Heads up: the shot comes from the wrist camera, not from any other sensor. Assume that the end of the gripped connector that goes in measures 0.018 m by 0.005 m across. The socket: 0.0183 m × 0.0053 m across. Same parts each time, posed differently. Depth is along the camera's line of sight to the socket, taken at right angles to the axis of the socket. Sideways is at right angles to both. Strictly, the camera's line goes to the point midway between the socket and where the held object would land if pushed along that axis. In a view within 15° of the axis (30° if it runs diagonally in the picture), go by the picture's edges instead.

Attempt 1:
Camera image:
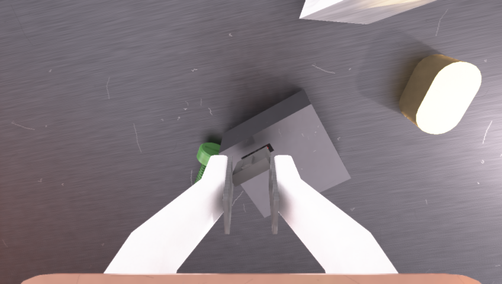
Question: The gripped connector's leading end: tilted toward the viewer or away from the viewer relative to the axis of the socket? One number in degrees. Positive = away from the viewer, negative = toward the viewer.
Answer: 12
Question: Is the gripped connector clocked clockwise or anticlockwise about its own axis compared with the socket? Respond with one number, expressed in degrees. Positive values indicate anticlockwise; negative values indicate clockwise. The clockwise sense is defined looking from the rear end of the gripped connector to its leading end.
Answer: 0
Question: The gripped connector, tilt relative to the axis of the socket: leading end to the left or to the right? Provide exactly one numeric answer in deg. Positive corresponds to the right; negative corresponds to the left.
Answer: 4
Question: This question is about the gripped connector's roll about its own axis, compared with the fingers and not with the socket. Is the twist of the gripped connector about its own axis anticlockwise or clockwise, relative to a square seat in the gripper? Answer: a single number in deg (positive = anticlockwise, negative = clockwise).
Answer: 30
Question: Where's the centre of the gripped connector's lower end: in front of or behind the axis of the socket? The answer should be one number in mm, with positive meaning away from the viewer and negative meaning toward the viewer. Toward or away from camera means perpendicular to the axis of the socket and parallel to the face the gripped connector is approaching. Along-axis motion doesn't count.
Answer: -0.9
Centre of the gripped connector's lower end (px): (254, 158)

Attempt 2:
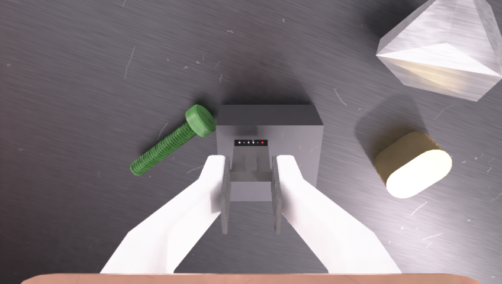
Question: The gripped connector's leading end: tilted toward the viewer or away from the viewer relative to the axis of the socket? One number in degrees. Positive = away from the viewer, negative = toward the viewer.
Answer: 0
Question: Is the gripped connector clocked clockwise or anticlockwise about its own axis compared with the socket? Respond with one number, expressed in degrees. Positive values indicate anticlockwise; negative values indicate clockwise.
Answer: 0
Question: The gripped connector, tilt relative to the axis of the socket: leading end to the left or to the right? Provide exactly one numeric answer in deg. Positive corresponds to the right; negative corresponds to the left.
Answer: 0
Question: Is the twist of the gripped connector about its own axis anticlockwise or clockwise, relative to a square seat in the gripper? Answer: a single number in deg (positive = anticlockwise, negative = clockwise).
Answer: 0
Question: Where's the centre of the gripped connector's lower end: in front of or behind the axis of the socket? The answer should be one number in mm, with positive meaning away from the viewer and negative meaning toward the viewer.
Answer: 0.0
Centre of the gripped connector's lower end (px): (251, 149)

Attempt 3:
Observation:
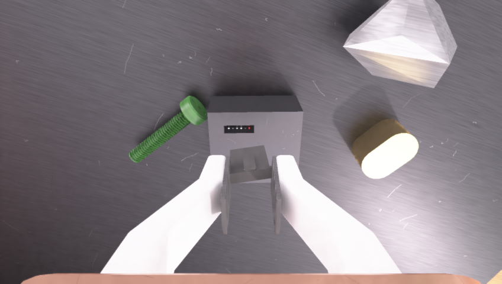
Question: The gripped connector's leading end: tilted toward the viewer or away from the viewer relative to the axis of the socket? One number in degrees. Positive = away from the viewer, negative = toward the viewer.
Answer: 2
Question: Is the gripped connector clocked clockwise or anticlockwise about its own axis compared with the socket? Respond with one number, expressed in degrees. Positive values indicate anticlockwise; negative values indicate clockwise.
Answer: 7
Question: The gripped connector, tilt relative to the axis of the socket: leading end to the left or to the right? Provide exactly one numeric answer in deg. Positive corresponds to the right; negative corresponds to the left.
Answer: -3
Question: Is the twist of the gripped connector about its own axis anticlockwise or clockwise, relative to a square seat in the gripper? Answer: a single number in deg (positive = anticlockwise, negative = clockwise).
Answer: 7
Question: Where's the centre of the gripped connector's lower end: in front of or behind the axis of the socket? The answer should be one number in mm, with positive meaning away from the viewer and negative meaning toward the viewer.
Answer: -0.7
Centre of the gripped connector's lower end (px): (247, 151)

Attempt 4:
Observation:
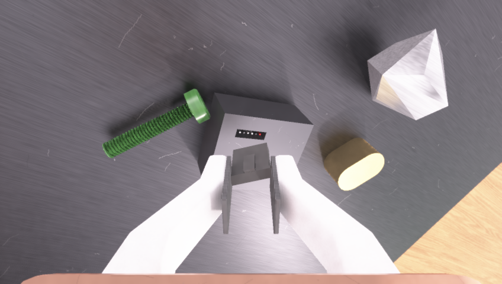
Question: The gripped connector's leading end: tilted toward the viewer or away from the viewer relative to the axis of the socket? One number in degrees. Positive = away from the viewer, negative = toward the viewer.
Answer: 11
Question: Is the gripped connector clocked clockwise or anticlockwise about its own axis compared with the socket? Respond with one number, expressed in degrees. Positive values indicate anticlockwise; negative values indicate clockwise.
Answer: 31
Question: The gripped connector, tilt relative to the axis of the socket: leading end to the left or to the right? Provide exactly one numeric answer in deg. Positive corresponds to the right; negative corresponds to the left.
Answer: 14
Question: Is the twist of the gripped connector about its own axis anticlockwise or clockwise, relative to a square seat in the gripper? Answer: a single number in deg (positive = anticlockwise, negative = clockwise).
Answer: 15
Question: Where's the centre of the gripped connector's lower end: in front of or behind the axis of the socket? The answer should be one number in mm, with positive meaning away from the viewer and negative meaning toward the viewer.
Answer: -2.6
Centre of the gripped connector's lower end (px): (251, 149)

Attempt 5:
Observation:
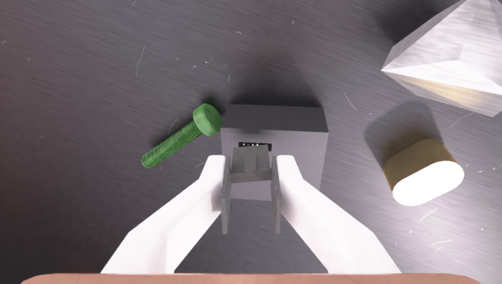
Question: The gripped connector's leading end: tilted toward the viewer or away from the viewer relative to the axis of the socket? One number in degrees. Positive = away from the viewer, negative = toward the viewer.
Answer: 5
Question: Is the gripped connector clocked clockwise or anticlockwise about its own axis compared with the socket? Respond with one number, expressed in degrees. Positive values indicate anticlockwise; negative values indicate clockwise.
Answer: 6
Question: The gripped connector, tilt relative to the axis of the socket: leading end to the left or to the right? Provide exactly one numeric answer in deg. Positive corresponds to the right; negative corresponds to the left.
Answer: -5
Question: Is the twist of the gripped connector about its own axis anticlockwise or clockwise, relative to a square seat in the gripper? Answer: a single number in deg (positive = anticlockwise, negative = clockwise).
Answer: 6
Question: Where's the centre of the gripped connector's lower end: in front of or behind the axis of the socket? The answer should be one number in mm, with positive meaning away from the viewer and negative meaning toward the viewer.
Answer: -2.3
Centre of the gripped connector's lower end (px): (251, 149)

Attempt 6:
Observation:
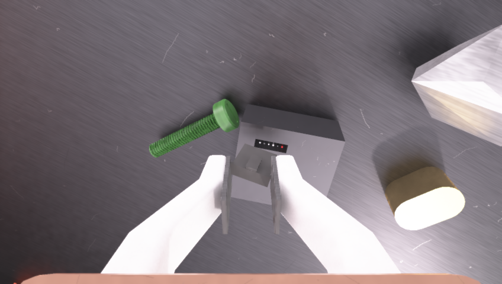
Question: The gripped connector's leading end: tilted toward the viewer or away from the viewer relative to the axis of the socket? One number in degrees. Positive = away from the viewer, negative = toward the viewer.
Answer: 2
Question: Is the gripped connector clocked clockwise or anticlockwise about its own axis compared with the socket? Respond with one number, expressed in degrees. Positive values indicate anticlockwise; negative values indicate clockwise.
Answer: -6
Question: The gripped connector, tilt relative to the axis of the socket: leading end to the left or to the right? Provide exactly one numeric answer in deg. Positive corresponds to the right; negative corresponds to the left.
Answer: 7
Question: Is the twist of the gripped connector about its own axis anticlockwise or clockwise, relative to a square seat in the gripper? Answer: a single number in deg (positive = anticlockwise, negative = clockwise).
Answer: -15
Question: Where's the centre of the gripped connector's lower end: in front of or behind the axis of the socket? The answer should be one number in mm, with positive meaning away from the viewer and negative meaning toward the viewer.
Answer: -0.2
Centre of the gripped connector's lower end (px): (259, 152)

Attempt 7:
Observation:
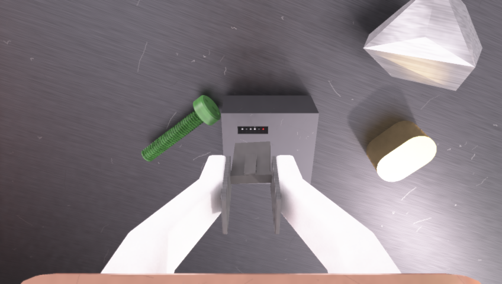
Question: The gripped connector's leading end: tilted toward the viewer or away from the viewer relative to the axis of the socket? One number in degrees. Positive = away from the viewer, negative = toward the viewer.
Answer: -10
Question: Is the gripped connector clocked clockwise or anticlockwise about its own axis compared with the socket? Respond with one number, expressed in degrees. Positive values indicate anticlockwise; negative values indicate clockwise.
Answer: 6
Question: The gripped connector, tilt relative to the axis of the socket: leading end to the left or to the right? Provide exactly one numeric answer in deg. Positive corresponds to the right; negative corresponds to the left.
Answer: 3
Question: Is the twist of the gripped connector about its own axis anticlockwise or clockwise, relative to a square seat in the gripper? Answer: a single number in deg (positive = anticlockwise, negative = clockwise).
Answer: 6
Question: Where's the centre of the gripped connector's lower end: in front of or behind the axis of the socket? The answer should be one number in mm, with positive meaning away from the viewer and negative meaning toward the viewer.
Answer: -4.4
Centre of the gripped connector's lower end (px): (252, 145)

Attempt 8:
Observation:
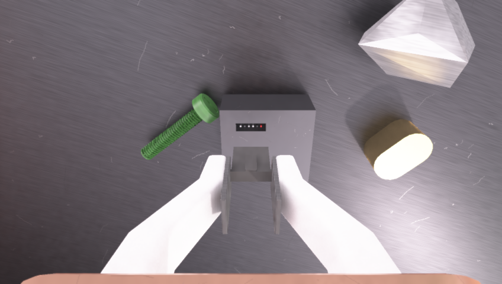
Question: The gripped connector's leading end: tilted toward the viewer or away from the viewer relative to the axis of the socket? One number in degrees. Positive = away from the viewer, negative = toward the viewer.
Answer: 0
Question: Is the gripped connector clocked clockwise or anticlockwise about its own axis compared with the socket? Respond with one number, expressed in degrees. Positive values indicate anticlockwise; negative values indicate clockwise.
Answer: 0
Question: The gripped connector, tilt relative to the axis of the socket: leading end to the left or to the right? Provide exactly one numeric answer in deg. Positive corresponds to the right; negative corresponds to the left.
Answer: 0
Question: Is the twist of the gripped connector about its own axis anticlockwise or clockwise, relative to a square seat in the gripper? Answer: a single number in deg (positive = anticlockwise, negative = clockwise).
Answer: 0
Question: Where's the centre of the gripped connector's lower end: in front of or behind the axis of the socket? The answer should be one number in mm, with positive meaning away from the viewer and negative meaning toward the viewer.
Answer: 0.0
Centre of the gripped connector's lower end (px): (251, 150)
